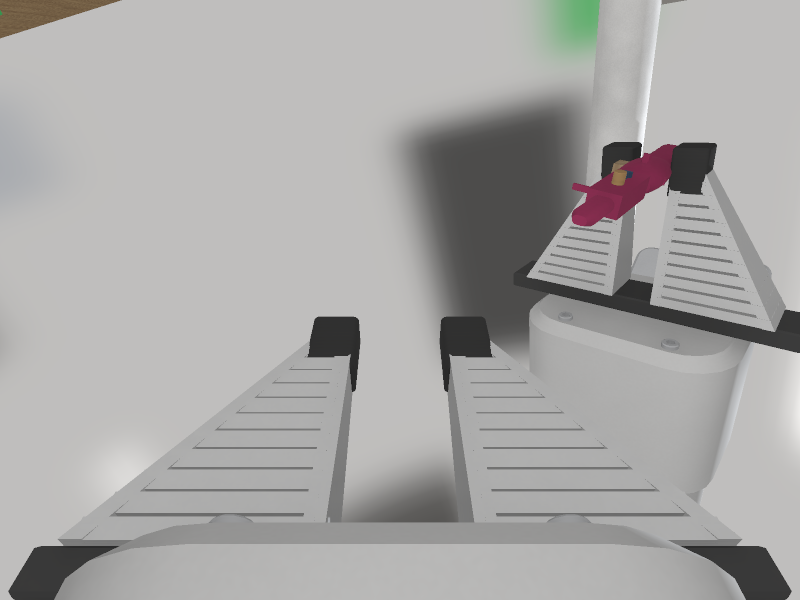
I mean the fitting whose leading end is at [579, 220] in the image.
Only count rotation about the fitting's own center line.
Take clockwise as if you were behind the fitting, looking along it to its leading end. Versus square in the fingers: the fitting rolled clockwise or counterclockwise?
Counterclockwise
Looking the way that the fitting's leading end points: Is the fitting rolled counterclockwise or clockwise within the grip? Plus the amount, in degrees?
10° counterclockwise
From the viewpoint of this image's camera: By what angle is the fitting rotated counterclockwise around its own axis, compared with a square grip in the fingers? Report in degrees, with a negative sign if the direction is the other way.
-10
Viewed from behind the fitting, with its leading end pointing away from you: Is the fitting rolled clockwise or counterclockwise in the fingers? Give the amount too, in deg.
10° counterclockwise
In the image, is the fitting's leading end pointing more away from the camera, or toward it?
Toward
